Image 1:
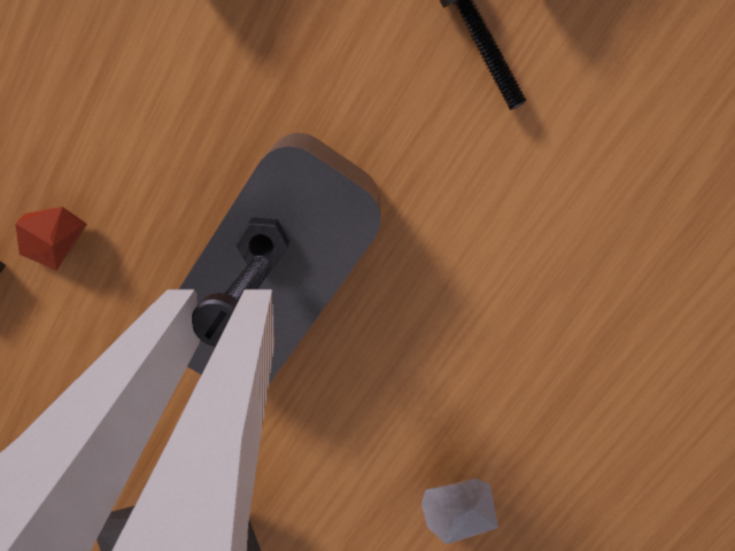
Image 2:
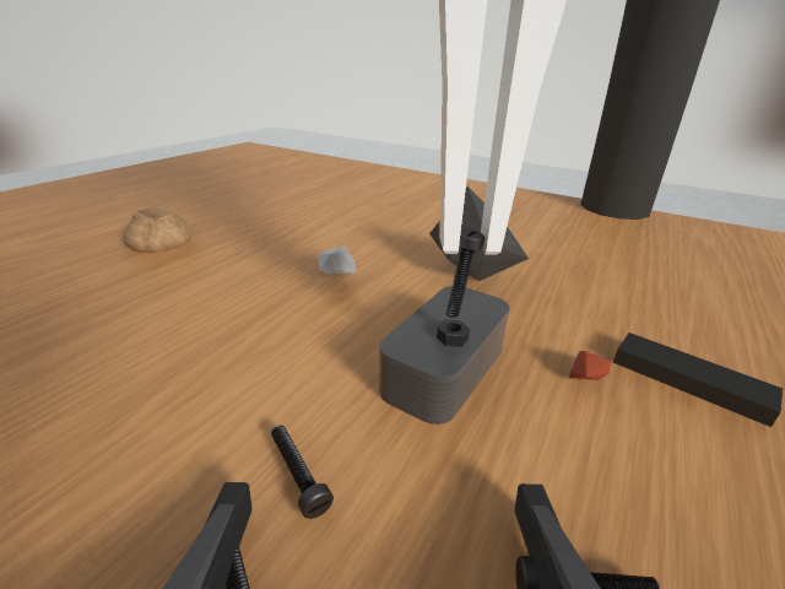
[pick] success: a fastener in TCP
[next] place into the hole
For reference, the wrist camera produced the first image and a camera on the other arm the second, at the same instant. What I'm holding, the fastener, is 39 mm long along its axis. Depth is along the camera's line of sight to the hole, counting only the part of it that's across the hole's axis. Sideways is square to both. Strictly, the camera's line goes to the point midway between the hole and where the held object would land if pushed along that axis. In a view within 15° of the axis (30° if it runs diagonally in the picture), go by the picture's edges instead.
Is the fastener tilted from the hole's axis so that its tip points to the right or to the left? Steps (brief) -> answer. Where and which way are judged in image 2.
Tip at [452, 315]
30 mm back along its center line: [466, 254]
If it were straight, that would be at [459, 254]
The difference has a component of 7.5 px to the right
At about 2.42 px/mm, that's 7.5 / 2.42 = 3.1 mm
Its rear end leans asin(3.1 / 30) = 6° that way, so its tip points to the left
Final answer: Left
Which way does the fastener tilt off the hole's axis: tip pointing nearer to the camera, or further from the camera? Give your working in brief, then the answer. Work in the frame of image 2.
If it were straight, the fastener would be seen about 58° from end-on
It's seen about 60° from end-on
Its rear end leans 60 - 58 = 2° further from the camera, so its tip points nearer to the camera
Final answer: Nearer
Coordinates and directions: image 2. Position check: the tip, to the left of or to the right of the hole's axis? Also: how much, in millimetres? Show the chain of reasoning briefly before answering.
Tip at [452, 315], hole at [453, 327]
Gap along the axis ≈ 3.6 mm
Pushed straight in, it lands at [451, 321]
Its miss has a component of 2.9 px to the left
Scale that way ≈ 2.24 px/mm
Offset = 2.9 / 2.24 = 1.3 mm
Final answer: Left, 1.3 mm
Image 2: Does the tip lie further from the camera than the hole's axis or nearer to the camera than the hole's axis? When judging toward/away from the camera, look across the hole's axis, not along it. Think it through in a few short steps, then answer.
Image 2: tip at [452, 315], hole at [453, 327]
Image 1: tip at [261, 265], hole at [261, 246]
Let g be the gap along the axis, d the offset away from image 2's camera, and s the offset to the right in image 2
s ≈ -1.3 mm
In image 2 it looks 5.3 mm out along the axis: 0.83 g + 0.55 d = 5.3
In image 1 it looks 4.6 mm out along the axis: 0.33 g + 0.91 d + 0.26 s = 4.6
Solving: g = 3.7 mm, d = 4.1 mm
Final answer: Further
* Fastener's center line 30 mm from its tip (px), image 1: [228, 308]
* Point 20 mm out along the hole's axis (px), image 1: [249, 270]
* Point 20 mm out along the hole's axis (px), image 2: [458, 287]
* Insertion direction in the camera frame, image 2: [-0.03, 0.87, 0.50]
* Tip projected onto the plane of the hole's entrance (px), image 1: [263, 261]
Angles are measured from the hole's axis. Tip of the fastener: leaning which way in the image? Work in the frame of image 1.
Right
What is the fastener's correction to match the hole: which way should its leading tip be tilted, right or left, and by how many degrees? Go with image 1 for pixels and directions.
Left, 5 degrees
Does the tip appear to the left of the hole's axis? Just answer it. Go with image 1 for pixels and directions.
No
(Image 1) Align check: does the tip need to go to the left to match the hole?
Yes
